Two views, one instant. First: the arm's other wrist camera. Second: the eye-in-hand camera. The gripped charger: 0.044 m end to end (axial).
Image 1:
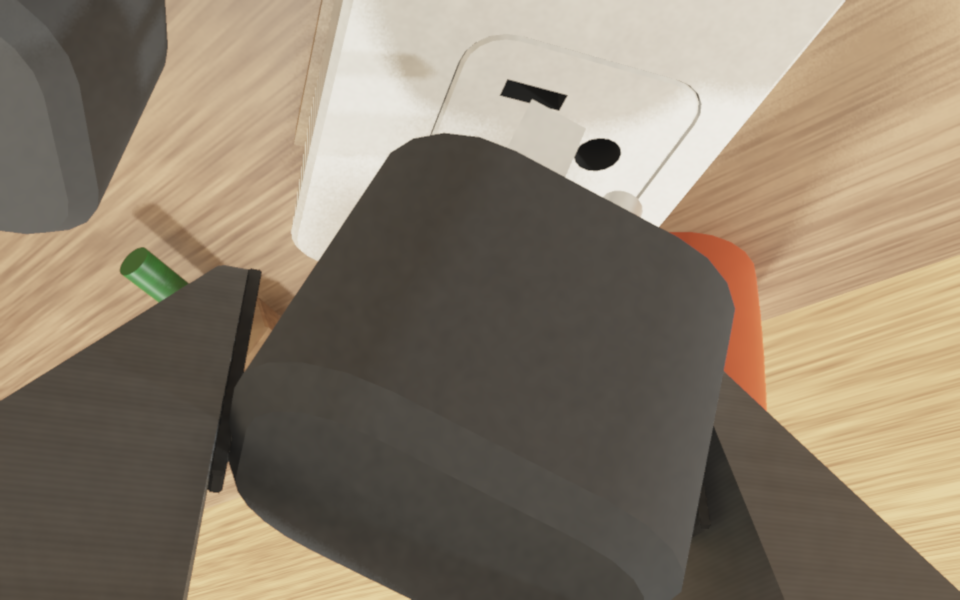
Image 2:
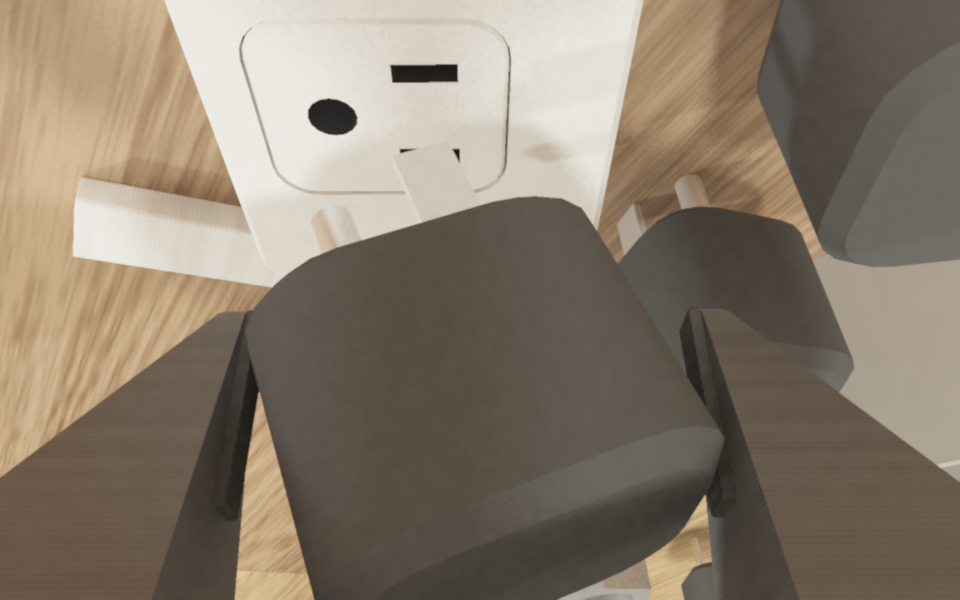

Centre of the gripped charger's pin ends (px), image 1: (575, 179)
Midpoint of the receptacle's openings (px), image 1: (553, 144)
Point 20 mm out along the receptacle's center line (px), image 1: (564, 279)
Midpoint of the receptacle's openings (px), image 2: (383, 117)
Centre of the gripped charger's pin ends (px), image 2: (380, 203)
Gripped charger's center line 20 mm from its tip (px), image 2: (439, 342)
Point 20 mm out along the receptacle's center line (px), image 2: (371, 254)
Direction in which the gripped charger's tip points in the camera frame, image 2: [-0.37, -0.76, 0.53]
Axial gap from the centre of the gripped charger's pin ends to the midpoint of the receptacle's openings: 9.4 mm
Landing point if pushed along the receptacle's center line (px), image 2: (385, 143)
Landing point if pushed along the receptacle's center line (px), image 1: (569, 119)
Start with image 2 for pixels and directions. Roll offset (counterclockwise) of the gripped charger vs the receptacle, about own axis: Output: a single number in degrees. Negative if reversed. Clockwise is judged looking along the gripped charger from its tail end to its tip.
0
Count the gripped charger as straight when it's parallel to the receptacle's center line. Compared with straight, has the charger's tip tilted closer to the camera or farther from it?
Farther from the camera.
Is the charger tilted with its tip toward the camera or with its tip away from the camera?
It's tilted 4° with its tip away from the camera.
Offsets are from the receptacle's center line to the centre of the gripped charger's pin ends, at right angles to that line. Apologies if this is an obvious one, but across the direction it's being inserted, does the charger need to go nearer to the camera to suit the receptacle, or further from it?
nearer
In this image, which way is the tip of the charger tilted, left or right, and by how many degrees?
Left, 21 degrees
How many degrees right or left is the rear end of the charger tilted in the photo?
21° right.
